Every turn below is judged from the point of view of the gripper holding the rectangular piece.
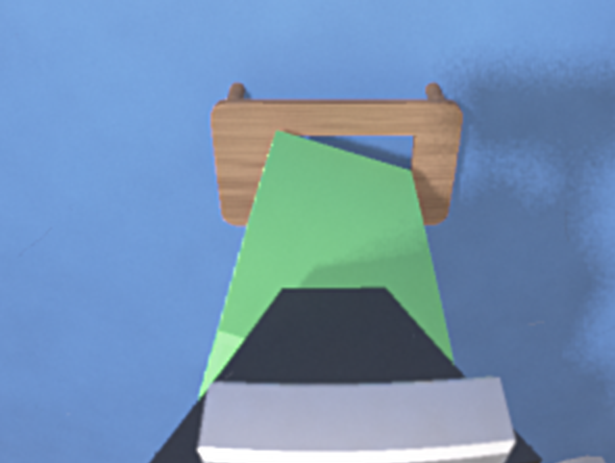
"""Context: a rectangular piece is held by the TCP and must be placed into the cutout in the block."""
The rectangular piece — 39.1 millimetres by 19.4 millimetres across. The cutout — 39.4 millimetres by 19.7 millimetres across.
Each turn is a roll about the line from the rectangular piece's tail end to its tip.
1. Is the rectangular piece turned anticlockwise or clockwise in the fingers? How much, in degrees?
Clockwise, 17°
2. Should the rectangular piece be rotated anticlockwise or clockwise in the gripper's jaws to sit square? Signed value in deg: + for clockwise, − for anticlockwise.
-17
